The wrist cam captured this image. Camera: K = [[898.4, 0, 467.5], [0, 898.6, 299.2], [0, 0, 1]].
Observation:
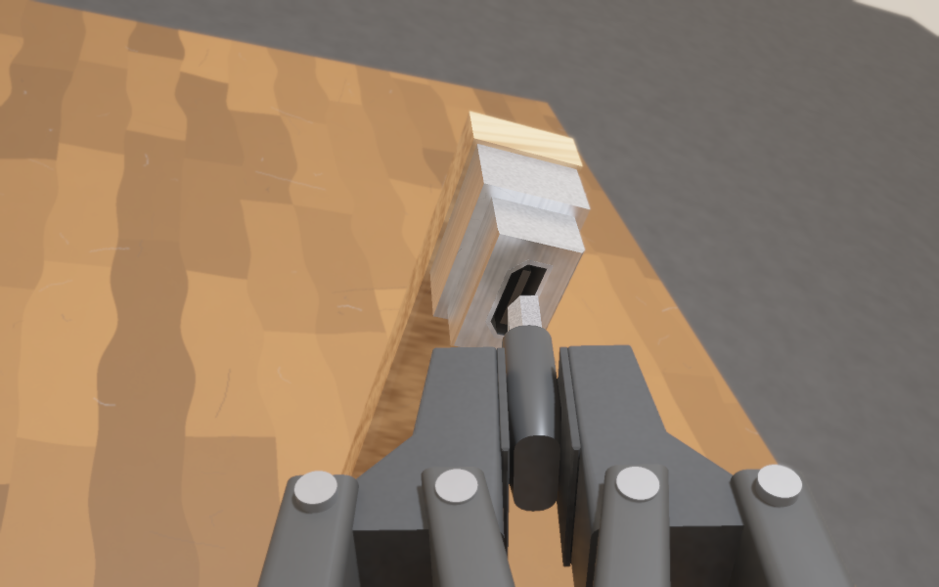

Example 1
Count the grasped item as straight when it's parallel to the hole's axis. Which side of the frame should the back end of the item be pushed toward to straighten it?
Right
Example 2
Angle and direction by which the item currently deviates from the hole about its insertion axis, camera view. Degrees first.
19.2° counterclockwise
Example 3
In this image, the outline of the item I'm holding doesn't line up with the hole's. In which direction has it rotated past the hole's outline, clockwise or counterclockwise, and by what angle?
Counterclockwise, 19.2°.
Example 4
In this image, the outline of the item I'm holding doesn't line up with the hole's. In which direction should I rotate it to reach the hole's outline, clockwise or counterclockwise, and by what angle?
Clockwise, 19.2°.
